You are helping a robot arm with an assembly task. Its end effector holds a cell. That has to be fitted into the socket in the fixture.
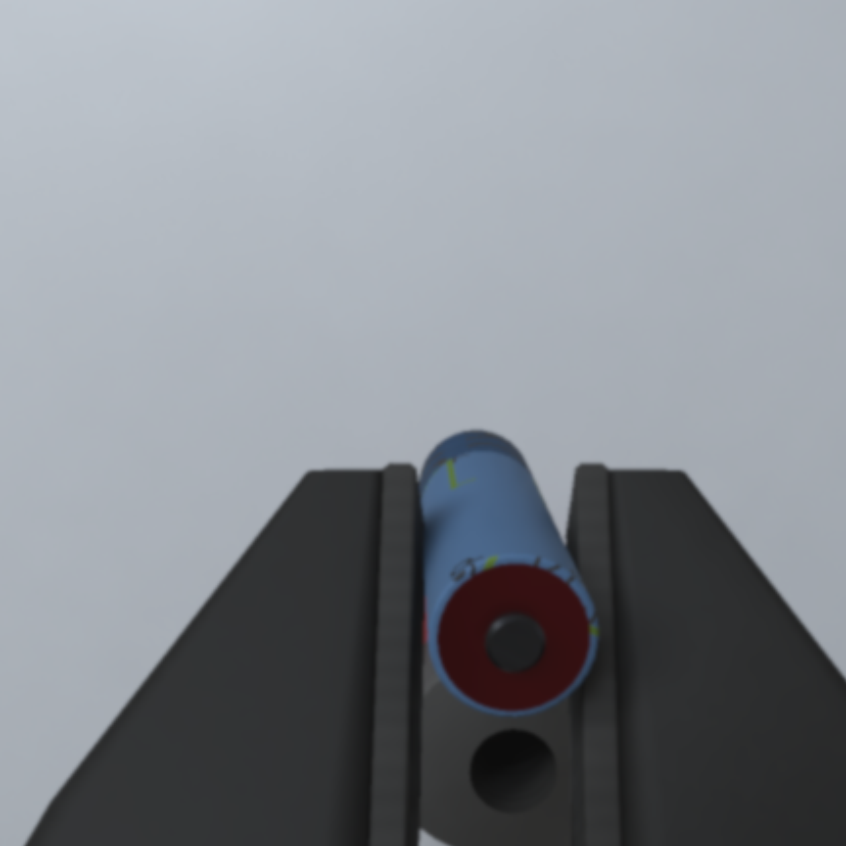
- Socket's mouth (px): [513, 771]
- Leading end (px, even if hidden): [475, 484]
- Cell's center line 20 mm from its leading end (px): [488, 538]
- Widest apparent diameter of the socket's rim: 88 px
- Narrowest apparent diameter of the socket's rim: 84 px
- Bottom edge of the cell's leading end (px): [475, 536]
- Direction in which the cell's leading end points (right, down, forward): [-0.07, -0.17, 0.98]
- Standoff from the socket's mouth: 36.8 mm
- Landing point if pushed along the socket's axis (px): [474, 437]
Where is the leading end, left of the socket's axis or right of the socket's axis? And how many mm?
4.8 mm left
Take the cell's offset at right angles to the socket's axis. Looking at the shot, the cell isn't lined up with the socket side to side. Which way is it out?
Left
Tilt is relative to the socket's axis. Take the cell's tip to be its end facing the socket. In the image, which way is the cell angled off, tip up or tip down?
Tip up
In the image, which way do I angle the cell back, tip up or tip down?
Tip down
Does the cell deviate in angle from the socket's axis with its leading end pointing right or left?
Left
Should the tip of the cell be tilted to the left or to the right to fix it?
The tip should be tilted to the right.
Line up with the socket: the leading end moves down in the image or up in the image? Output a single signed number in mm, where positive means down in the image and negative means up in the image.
42.1
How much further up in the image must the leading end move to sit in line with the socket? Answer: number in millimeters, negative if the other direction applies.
-42.1
